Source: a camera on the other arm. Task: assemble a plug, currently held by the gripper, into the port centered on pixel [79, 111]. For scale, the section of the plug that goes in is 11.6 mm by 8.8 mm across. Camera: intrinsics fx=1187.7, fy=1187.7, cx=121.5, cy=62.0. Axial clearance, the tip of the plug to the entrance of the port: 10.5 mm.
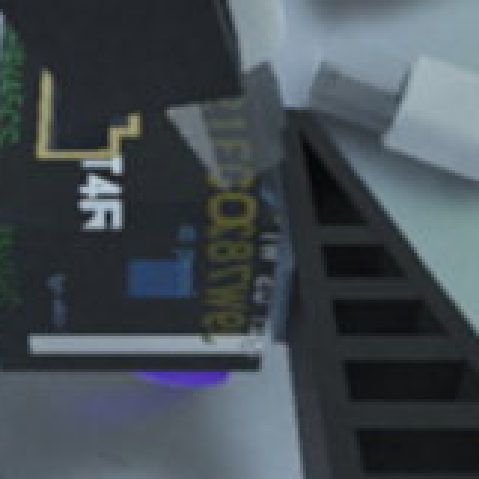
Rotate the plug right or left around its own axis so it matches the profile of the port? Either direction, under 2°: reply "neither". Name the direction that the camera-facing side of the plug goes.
Left

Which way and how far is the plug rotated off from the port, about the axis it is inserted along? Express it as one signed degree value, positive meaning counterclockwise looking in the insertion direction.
+26°

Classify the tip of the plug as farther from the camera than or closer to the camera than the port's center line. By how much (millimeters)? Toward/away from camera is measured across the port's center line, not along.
Closer, 13.3 mm

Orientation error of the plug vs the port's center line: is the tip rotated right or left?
Right

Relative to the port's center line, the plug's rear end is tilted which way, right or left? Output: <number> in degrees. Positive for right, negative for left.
-14

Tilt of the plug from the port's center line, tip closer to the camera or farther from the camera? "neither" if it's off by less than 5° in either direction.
neither

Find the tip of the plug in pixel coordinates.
x=226, y=137

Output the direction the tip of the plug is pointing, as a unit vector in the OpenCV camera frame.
[0.25, 0.67, 0.70]

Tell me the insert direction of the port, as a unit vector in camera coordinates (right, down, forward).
[0.01, 0.72, 0.69]

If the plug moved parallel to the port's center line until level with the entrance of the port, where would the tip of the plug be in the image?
x=220, y=206

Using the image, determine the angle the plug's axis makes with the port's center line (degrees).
14°
